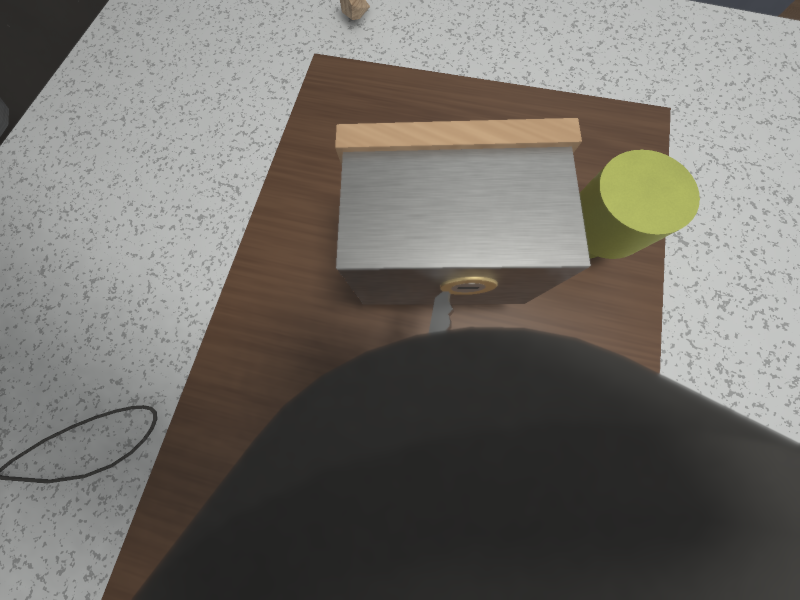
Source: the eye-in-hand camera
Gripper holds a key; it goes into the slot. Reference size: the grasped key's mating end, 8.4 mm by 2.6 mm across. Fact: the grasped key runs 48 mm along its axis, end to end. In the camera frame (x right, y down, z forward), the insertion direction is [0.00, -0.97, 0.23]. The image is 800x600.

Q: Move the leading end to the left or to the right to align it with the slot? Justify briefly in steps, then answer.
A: Leading end at (446, 292), slot at (468, 287)
Gap along the axis ≈ 2.9 mm
Pushed straight in, it lands at (446, 286)
Its miss has a component of 21.6 px to the left
Scale that way ≈ 2.4 px/mm
Offset = 21.6 / 2.4 = 9.0 mm
Final answer: Right
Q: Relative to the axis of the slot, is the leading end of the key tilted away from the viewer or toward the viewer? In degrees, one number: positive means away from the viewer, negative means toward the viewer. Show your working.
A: If it were straight, the key would be seen about 75° from end-on
It's seen about 69° from end-on
Its tail end leans 75 - 69 = 6° toward the viewer, so its leading end points away from the viewer
Final answer: 6
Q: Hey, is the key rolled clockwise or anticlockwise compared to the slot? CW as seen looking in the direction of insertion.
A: Anticlockwise
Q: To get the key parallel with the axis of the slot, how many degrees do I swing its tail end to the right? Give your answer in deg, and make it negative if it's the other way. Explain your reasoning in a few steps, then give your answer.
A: Leading end at (446, 292)
10 mm back along its center line: (442, 315)
If it were straight, that would be at (447, 316)
The difference has a component of 4.5 px to the left
At about 2.47 px/mm, that's 4.5 / 2.47 = 1.8 mm
Its tail end leans asin(1.8 / 10) = 10° that way, so its leading end points to the right
Final answer: 10
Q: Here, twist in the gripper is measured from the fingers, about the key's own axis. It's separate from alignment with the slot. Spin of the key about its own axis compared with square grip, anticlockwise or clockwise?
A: Anticlockwise
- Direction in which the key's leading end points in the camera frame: [0.21, -0.93, 0.31]
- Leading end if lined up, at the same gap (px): (468, 294)
